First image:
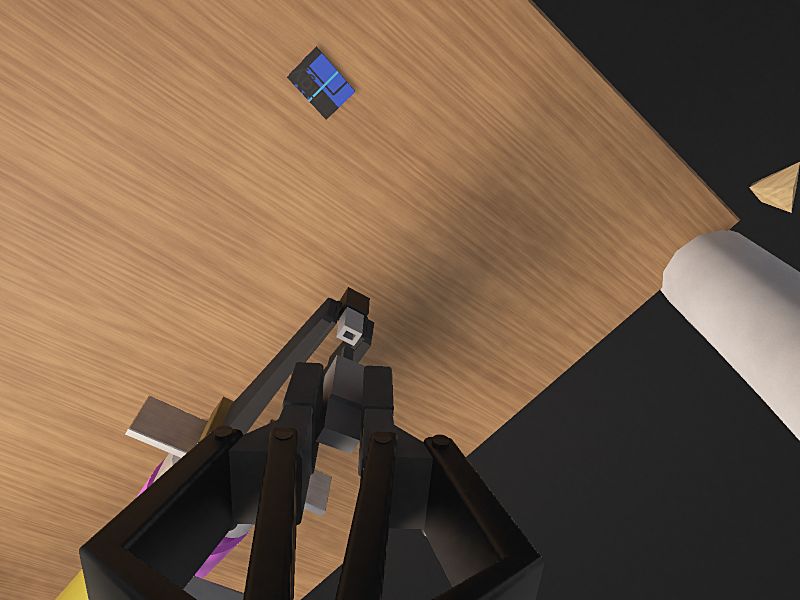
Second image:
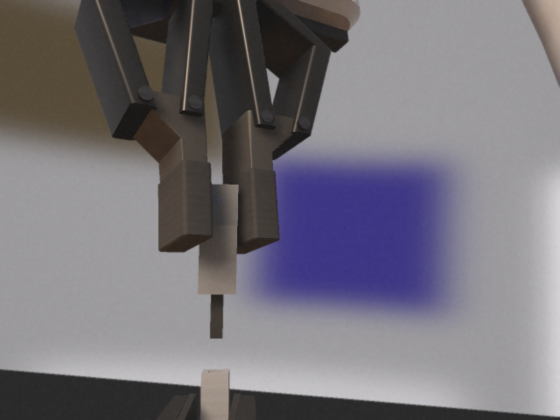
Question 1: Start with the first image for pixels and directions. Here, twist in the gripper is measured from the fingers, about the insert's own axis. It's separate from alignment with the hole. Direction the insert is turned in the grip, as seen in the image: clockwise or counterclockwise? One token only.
clockwise
